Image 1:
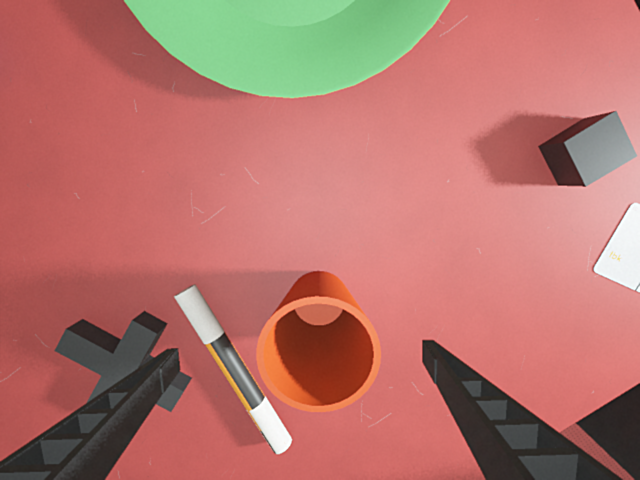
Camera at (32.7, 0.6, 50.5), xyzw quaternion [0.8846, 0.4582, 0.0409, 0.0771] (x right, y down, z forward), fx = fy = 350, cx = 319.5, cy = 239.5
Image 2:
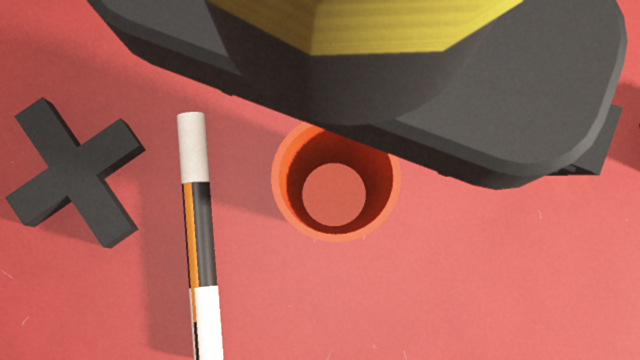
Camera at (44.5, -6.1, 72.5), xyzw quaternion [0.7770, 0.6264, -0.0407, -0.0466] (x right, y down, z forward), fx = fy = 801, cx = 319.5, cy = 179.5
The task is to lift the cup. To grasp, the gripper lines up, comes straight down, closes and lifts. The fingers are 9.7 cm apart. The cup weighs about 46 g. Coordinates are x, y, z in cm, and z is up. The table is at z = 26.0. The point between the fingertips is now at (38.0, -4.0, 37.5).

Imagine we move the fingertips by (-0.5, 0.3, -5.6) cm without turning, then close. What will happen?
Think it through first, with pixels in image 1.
Open fingertips: (217, 299) and (392, 293)
Their height above the table: 5.9 cm
Way in: clear.
The fingers overlap it by 2.4 cm from their tips.
They only catch its edge, so the first finger pushes it aside.
Answer: A finger catches its edge, and pushes it aside.
